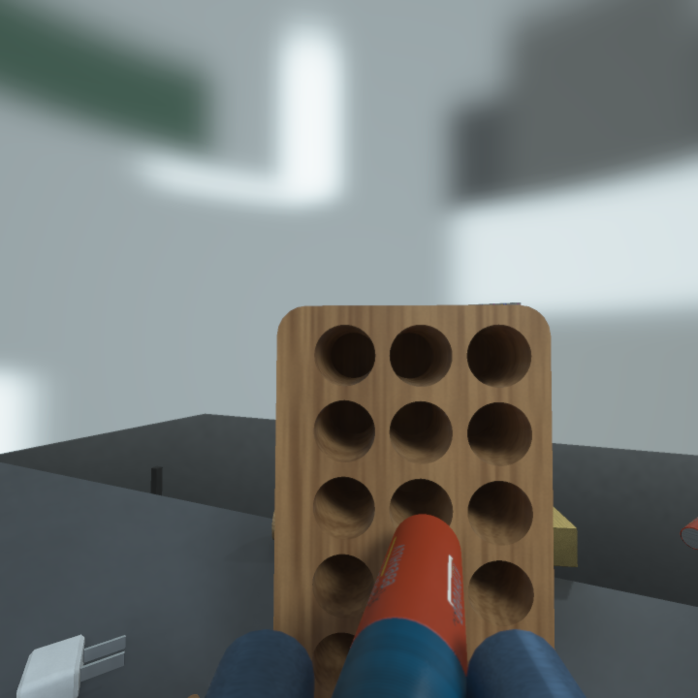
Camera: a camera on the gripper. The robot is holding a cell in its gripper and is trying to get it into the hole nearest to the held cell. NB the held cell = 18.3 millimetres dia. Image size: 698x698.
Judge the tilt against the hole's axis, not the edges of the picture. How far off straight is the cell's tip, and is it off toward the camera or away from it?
7°, away from the camera
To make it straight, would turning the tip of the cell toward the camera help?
Yes
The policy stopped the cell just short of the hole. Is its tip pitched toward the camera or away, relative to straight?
Its tip is pitched away from the camera.
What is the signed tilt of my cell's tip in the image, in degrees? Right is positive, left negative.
10°
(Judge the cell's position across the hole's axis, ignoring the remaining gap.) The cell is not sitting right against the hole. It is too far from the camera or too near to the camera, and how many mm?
Too far from the camera, by 3.8 mm.
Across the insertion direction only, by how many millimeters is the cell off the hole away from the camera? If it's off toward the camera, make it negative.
+3.8 mm
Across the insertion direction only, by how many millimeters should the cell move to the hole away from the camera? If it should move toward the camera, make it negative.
-3.8 mm
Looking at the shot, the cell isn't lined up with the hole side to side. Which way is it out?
Left
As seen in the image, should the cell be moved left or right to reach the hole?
Right
